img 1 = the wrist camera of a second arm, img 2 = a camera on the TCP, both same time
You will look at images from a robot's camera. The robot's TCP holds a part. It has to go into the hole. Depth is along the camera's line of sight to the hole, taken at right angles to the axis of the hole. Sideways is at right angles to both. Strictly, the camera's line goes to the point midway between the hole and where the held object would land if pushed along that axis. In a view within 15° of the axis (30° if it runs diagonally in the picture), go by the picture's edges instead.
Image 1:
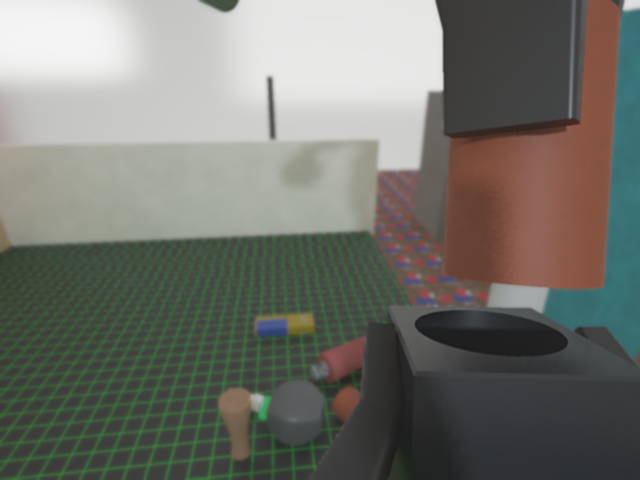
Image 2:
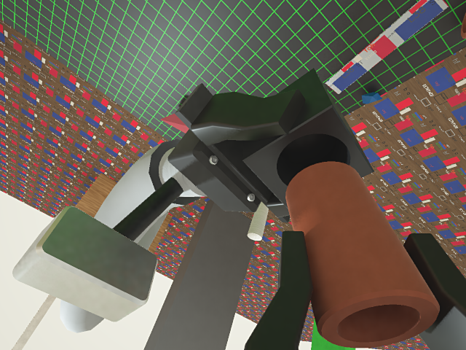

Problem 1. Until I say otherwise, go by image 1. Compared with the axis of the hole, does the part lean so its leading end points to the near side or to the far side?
near side
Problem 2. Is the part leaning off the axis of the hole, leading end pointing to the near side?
yes
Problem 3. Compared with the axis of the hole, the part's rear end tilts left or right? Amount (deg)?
0°
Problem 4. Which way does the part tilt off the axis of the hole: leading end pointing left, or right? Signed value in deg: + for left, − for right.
0
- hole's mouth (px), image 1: [485, 329]
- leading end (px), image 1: [516, 277]
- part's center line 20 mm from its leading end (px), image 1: [521, 186]
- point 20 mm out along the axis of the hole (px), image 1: [489, 240]
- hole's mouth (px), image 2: [312, 165]
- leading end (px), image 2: [323, 192]
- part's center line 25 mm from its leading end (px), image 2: [342, 240]
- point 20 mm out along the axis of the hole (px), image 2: [321, 196]
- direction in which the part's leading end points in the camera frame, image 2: [-0.02, -0.61, 0.79]
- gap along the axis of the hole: 11.9 mm
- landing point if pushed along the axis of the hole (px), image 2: [318, 174]
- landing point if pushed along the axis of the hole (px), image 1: [513, 330]
